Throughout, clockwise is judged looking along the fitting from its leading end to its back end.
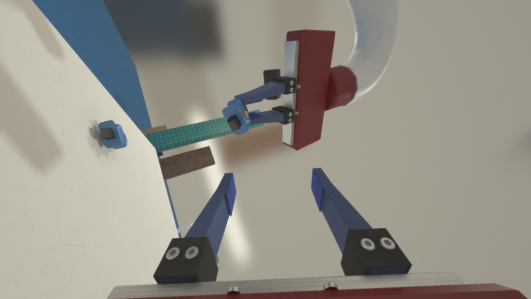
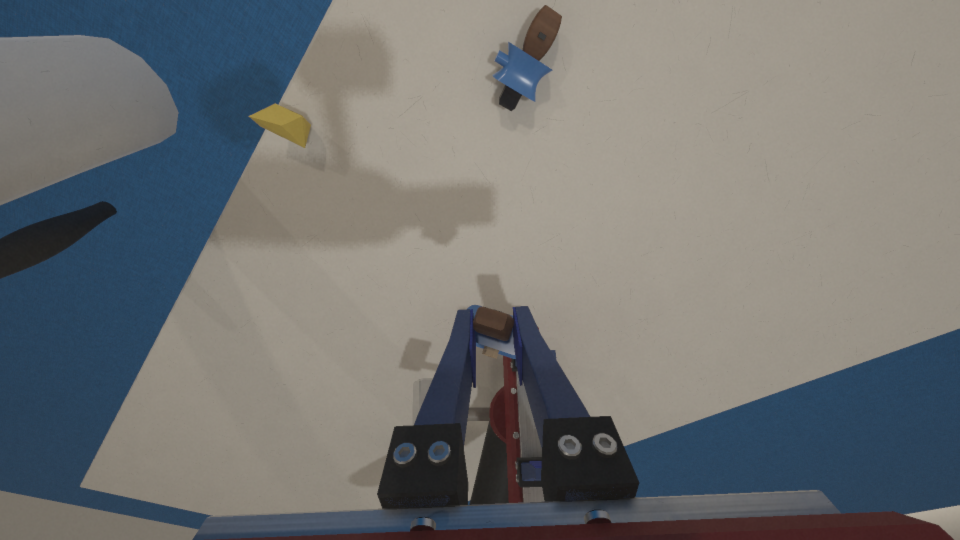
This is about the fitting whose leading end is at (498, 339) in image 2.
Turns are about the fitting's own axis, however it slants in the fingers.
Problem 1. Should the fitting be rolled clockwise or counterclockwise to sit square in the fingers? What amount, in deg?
Clockwise, 21 deg
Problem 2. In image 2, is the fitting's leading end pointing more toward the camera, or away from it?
Away
